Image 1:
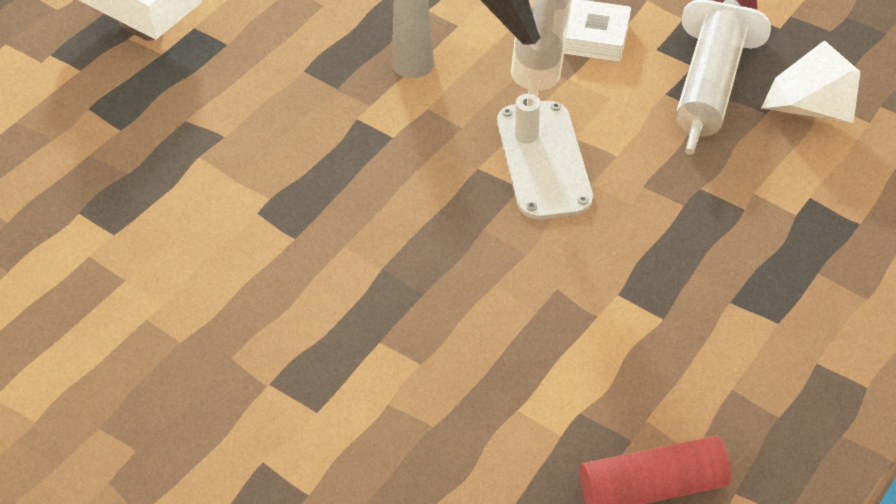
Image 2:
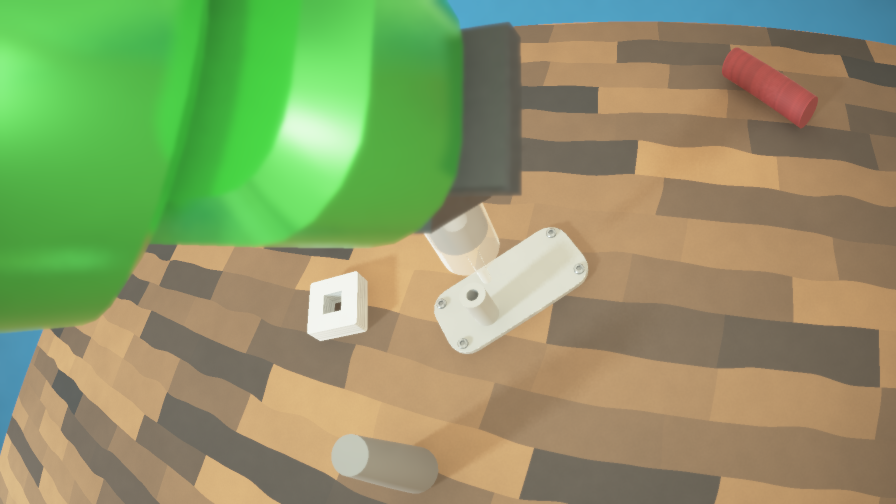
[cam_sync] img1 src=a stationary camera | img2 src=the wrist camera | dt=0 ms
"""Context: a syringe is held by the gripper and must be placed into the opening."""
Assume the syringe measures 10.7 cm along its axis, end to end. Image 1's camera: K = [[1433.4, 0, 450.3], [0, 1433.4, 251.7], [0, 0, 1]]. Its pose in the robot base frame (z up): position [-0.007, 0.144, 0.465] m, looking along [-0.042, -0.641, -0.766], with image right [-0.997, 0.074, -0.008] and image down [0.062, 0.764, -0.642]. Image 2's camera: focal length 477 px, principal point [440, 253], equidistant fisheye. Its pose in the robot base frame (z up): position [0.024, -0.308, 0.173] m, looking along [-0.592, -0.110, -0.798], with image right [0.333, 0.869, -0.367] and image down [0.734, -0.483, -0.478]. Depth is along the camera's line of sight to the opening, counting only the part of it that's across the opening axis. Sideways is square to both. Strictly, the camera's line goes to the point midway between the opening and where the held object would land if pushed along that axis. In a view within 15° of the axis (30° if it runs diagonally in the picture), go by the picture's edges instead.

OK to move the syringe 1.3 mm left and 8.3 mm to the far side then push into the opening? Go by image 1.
No. Swing the syringe's back end 4° left and 2° to the far side, pivoting on its bottom. Then make that move, and guide it straight in.
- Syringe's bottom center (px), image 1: [530, 106]
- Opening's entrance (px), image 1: [528, 102]
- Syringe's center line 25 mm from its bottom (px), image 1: [536, 67]
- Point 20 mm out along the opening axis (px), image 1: [529, 70]
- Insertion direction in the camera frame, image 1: [0.01, 0.64, 0.77]
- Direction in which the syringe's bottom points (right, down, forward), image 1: [-0.05, 0.61, 0.79]
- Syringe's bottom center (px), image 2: [486, 279]
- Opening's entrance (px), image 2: [472, 294]
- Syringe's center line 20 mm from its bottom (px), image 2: [471, 252]
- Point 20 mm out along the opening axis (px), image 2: [455, 273]
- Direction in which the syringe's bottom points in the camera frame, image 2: [0.35, 0.54, 0.77]
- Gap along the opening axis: 5.2 mm
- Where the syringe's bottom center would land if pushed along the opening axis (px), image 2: [490, 284]
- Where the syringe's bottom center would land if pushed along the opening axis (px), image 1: [530, 115]
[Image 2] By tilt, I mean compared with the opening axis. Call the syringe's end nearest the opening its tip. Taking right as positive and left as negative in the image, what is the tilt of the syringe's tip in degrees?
-3°
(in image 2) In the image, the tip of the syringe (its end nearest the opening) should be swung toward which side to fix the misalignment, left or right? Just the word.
right
